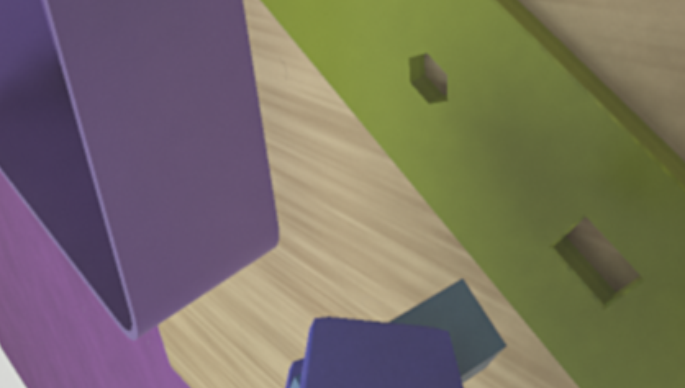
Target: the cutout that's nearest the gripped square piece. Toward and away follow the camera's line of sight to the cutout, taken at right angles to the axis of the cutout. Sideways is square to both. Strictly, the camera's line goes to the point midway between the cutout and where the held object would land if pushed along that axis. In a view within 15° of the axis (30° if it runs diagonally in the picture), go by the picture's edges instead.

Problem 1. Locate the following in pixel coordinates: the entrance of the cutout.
x=593, y=263
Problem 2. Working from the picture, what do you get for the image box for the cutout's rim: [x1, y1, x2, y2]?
[551, 217, 641, 306]
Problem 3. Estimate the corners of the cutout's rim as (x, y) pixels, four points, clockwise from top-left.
x=551, y=248, x=584, y=217, x=641, y=279, x=602, y=306
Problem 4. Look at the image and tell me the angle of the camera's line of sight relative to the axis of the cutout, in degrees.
50.5°
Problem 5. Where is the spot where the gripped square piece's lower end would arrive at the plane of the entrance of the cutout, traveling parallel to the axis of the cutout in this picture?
x=562, y=242
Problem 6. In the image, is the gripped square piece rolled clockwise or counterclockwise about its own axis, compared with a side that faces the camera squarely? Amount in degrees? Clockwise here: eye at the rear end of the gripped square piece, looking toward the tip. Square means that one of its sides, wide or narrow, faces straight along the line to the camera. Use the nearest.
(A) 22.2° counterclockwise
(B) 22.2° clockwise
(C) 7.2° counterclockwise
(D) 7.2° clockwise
C
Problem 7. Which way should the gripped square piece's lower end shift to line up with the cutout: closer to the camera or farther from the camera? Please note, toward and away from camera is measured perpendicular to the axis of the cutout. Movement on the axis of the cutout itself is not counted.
Closer
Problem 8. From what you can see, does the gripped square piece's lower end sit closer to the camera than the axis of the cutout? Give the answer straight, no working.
No
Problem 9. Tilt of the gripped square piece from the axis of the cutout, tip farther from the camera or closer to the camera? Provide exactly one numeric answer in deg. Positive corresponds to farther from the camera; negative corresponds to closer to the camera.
-4.5
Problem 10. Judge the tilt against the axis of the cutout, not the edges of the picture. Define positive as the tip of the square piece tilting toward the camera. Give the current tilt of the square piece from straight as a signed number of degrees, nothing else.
4.5
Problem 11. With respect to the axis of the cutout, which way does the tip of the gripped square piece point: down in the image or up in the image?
Down
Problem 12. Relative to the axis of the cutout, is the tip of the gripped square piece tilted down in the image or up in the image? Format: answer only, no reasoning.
Down
